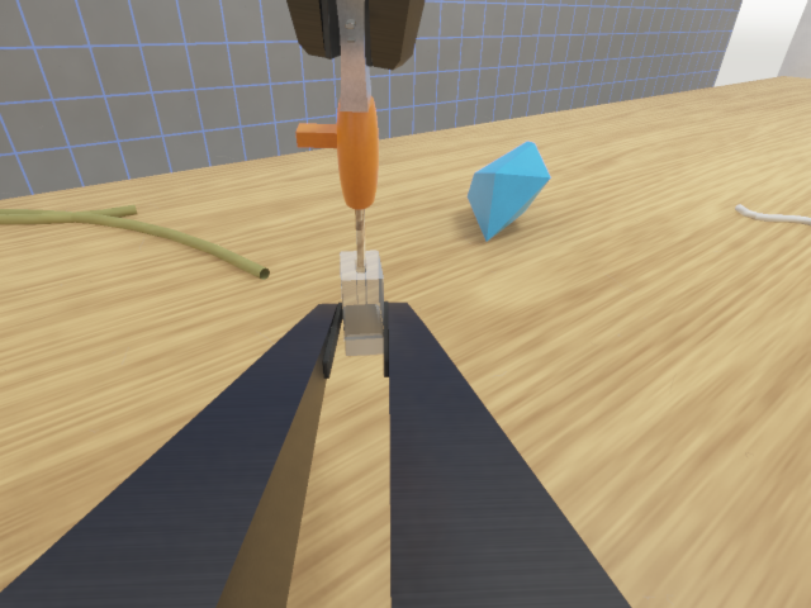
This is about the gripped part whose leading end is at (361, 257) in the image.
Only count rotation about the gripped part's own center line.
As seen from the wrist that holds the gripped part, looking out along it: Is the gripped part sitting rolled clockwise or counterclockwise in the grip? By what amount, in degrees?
counterclockwise, 27.2 deg

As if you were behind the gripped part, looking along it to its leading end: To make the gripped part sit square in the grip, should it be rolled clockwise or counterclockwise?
clockwise

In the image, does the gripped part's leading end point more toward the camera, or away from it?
away

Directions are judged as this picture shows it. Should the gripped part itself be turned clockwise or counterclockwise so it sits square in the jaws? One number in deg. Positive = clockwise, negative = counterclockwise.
27.2
